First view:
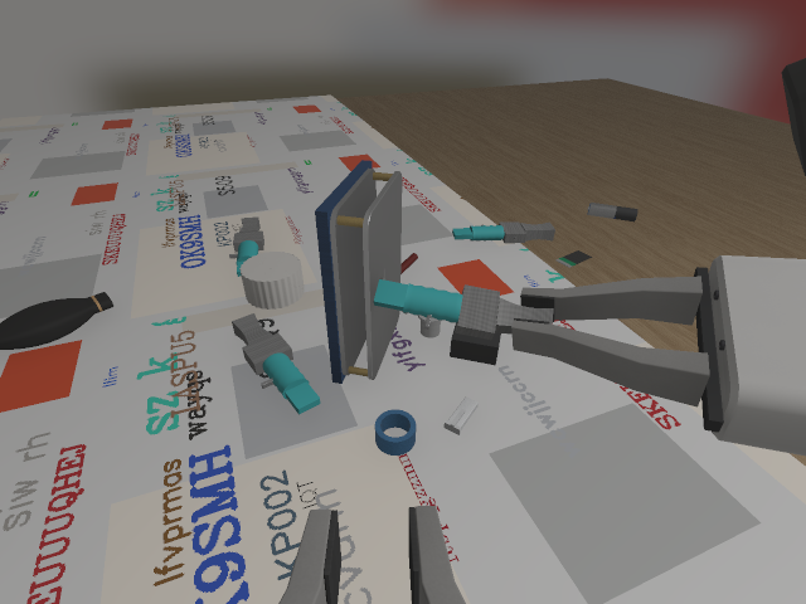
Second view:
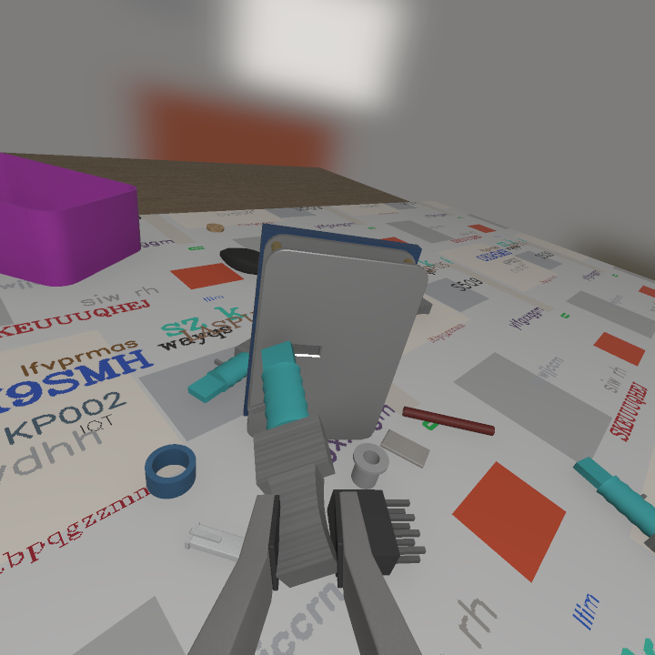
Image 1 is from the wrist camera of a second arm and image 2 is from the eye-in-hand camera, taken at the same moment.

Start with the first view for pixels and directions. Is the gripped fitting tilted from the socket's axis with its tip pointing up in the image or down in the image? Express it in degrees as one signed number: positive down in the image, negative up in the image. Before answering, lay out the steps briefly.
Tip at (376,292)
50 mm back along its center line: (459,308)
If it were straight, that would be at (460,304)
The difference has a component of 4.7 px down in the image
At about 1.72 px/mm, that's 4.7 / 1.72 = 2.7 mm
Its tail end leans asin(2.7 / 50) = 3° that way, so its tip points up in the image
Final answer: -3
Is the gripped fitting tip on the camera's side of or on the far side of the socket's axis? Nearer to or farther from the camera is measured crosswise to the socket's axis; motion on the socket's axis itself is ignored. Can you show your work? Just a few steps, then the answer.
The first view: tip at (376,292), socket at (381,280)
The second view: tip at (277,348), socket at (305,350)
Let g be the gap along the axis, d the offset away from the first view's camera, and s the offset downward in the first view
s ≈ 7.3 mm
In the first view it looks -2.0 mm out along the axis: 0.97 g + 0.23 d = -2.0
In the second view it looks -13.6 mm across the axis (right is positive): 0.62 d - 0.79 s = -13.6
Solving: g = 0.9 mm, d = -12.6 mm
Final answer: camera's side
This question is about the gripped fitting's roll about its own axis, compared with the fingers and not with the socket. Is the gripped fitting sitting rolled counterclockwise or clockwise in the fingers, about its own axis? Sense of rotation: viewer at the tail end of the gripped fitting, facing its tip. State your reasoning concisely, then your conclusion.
Across its tip, its midline runs from (373,302) to (379,281)
Square in the fingers, that would run from (373,301) to (379,283)
So it's rolled about 14° counterclockwise
Final answer: counterclockwise
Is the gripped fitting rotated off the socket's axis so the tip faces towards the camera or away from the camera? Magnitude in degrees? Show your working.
If it were straight, the gripped fitting would be seen about 77° from end-on
It's seen about 83° from end-on
Its tail end leans 83 - 77 = 6° away from the camera, so its tip points towards the camera
Final answer: towards, 6°
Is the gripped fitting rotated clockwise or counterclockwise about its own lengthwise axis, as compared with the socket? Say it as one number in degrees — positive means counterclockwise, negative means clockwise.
27
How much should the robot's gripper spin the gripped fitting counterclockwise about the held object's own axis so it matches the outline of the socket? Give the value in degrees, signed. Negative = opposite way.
-27
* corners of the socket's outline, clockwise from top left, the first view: (384,270), (384,277), (378,291), (377,283)
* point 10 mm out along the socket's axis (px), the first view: (397,282)
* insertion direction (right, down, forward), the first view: [-0.97, -0.15, 0.18]
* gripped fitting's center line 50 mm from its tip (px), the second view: (289,430)
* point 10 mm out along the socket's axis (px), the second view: (307,362)
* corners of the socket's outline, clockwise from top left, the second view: (290,345), (321,347), (319,356), (288,354)
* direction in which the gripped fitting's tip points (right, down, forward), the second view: [-0.20, -0.64, 0.74]
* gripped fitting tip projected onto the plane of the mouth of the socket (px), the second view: (277,347)
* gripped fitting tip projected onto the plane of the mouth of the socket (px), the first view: (375,291)
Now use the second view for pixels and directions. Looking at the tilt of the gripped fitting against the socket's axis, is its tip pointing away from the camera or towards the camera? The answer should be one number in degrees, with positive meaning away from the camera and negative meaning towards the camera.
-7
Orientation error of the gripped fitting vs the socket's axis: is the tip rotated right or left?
left
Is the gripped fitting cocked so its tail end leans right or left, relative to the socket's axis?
right
